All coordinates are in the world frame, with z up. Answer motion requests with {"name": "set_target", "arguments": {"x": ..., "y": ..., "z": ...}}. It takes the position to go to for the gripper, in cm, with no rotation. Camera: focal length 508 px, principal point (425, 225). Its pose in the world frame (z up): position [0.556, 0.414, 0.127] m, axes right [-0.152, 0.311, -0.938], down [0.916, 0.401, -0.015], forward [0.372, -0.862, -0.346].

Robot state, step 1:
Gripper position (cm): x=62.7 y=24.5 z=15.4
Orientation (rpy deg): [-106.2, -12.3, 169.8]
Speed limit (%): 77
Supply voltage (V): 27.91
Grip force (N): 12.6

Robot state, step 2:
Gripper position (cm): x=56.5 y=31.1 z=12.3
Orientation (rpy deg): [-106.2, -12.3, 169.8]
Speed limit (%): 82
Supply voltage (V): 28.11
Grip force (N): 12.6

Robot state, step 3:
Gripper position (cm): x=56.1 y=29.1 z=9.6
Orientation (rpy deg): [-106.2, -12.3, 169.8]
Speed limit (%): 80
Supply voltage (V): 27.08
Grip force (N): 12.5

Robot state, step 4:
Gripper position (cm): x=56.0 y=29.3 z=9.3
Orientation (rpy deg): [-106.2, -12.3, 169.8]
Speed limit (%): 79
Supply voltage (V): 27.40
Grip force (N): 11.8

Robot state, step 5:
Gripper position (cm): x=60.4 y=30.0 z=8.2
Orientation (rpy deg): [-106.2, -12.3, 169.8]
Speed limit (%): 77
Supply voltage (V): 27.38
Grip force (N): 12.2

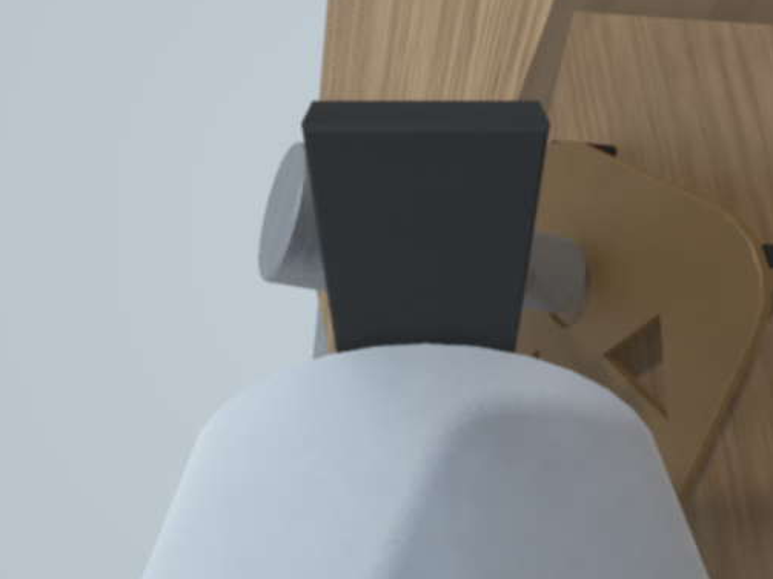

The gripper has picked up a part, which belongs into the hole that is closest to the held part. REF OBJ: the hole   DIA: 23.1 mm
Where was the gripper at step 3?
x=56.1 y=29.1 z=9.6

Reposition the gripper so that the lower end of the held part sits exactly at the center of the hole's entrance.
{"name": "set_target", "arguments": {"x": 61.1, "y": 29.6, "z": 7.7}}
